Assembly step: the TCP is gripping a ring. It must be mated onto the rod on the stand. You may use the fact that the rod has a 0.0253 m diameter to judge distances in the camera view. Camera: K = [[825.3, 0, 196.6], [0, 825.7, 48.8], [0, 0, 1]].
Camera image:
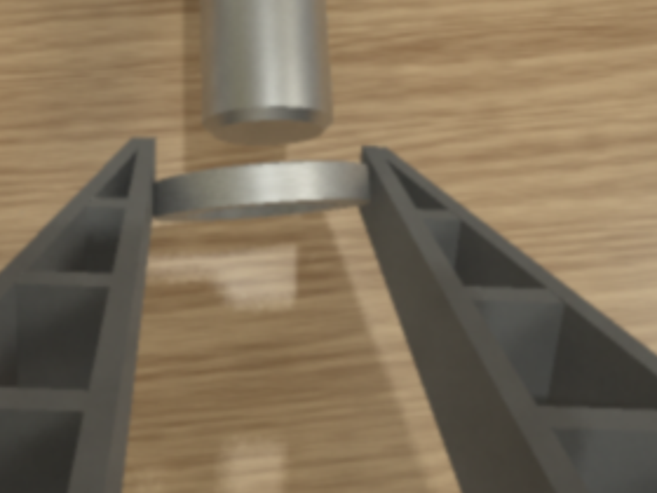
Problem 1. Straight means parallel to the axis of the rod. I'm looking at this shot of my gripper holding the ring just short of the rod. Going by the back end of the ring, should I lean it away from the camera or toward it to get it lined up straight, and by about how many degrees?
Toward the camera, 4°
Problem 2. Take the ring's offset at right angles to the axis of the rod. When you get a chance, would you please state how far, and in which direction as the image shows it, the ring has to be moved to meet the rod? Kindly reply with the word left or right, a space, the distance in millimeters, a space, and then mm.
right 2.1 mm
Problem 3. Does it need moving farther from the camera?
Yes.
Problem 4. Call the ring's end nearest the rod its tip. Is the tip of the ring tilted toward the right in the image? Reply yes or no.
no
